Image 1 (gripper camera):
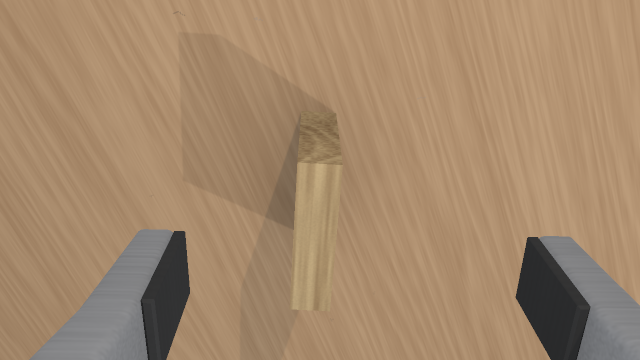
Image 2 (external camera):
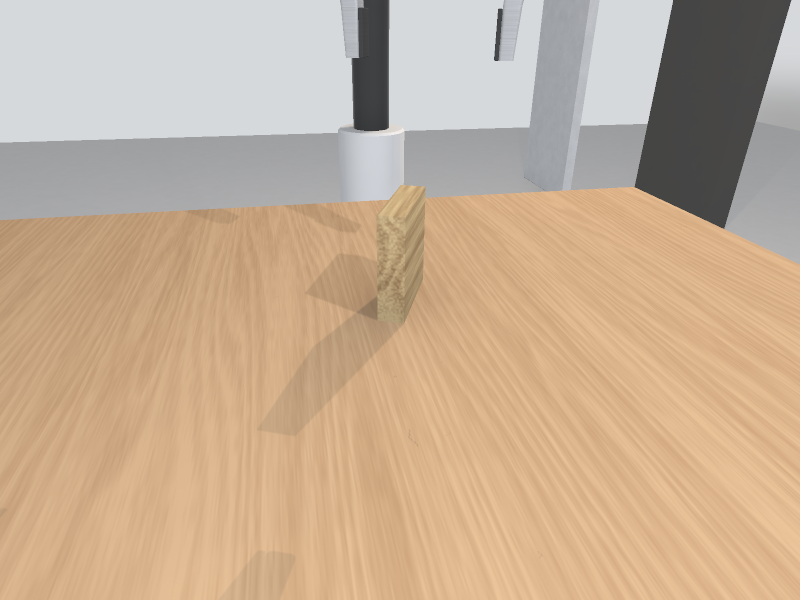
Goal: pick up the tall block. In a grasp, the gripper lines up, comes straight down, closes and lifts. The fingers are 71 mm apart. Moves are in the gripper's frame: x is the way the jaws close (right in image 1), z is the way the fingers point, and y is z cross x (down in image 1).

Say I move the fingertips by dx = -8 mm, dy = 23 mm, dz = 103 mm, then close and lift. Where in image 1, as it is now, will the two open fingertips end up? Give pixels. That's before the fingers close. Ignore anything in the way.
[226, 175] and [403, 178]

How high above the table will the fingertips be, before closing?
29 mm

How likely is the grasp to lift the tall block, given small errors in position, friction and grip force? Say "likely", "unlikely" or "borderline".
likely
